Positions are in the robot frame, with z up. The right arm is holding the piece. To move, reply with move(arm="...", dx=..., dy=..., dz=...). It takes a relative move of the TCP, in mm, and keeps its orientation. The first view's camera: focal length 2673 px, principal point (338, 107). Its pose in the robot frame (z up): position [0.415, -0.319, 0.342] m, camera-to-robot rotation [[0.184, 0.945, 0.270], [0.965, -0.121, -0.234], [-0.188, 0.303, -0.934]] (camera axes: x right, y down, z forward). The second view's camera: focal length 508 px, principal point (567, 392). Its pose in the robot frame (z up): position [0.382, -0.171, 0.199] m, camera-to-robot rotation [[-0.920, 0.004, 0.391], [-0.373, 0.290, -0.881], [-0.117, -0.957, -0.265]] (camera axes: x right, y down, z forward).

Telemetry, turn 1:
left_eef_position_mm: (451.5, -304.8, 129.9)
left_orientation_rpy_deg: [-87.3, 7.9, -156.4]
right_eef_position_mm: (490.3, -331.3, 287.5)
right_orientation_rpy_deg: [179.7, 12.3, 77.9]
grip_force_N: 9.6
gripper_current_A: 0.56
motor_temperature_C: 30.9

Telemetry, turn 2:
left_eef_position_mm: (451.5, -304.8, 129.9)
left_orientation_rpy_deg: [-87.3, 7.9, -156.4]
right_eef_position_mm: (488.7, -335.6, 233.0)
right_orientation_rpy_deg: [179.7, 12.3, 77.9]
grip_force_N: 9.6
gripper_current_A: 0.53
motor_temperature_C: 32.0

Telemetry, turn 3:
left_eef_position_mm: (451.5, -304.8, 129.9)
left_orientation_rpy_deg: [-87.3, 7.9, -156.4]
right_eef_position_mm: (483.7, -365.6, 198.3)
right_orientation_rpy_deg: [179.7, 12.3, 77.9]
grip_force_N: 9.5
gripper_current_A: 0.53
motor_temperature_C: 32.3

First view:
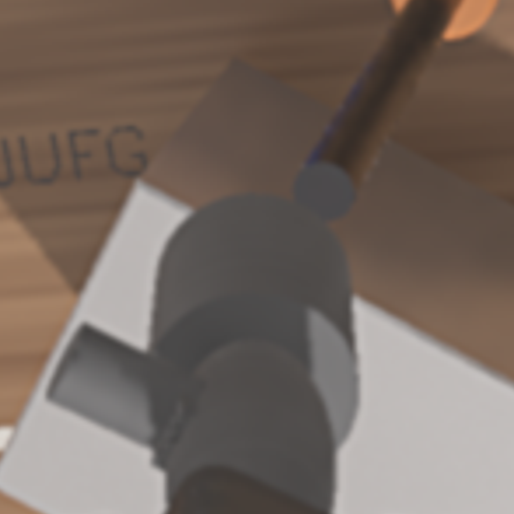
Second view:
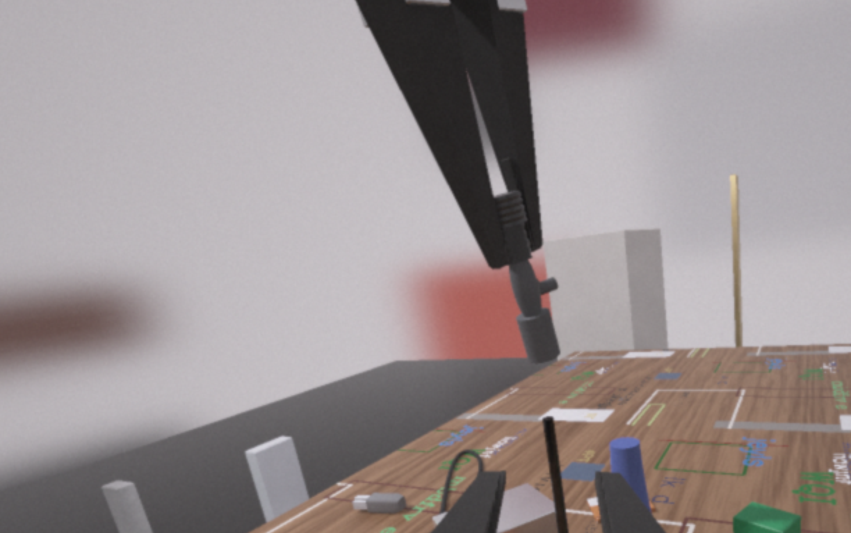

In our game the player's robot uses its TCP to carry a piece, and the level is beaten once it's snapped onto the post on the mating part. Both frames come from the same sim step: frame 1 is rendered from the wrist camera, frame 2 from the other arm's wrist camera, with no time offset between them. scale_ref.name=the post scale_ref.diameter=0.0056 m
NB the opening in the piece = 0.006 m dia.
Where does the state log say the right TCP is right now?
(483.7, -365.6, 198.3)
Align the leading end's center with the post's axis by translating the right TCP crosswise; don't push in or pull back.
move(arm="right", dx=3.0, dy=-1.0, dz=0.0)
